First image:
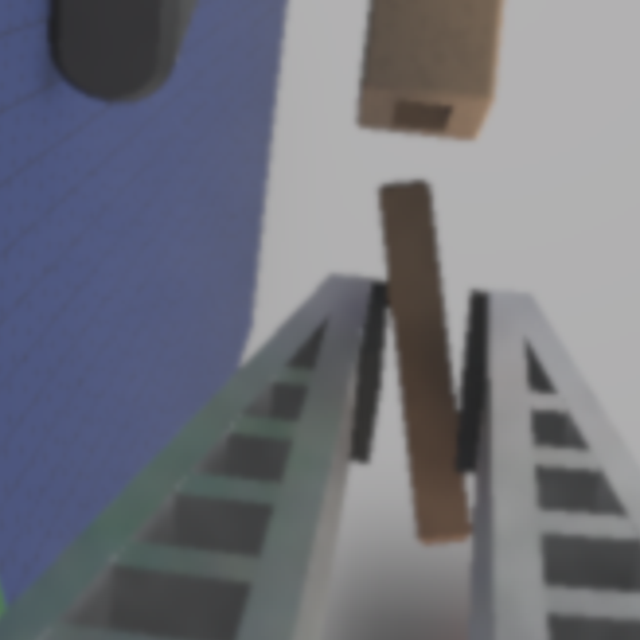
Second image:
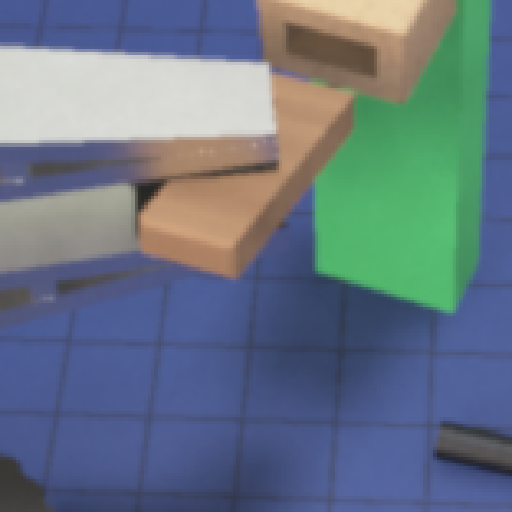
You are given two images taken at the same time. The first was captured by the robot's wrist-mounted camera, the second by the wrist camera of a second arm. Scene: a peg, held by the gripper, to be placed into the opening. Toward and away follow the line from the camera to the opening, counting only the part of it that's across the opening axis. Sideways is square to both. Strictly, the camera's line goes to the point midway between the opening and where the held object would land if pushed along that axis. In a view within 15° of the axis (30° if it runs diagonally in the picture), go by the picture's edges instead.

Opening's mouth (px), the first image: [421, 116]
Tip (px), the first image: [403, 190]
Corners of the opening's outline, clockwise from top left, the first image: [396, 99], [453, 105], [444, 131], [391, 125]
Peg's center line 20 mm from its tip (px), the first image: [428, 409]
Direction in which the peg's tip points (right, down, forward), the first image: [-0.12, -0.94, 0.31]
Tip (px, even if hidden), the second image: [312, 97]
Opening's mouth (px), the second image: [331, 50]
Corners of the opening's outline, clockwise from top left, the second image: [284, 20], [377, 46], [377, 79], [285, 53]
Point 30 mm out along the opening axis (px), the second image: [220, 232]
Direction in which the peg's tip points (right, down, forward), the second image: [0.39, -0.55, 0.74]
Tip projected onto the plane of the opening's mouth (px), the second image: [336, 56]
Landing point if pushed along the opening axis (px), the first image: [411, 116]
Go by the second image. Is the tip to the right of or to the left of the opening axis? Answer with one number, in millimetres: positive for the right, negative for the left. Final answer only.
1
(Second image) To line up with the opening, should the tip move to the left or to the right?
Left
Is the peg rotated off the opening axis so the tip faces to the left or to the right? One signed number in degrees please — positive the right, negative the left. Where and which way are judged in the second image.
5.5
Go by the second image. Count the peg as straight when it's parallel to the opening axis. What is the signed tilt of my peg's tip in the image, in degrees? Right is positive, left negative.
5.5°
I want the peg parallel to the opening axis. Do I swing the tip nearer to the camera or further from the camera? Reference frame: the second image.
Nearer
